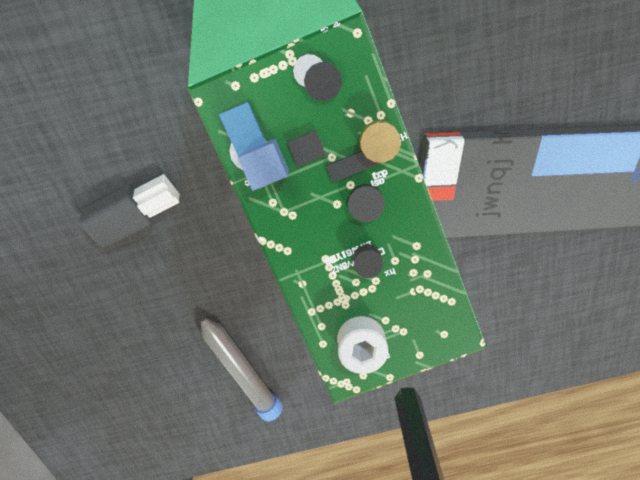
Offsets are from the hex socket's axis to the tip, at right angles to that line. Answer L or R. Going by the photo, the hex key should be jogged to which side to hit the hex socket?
L
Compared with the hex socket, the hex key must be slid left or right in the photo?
Left
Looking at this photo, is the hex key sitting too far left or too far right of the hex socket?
It's sitting too far right.
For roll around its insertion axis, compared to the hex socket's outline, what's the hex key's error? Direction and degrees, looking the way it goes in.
Clockwise 19.9°
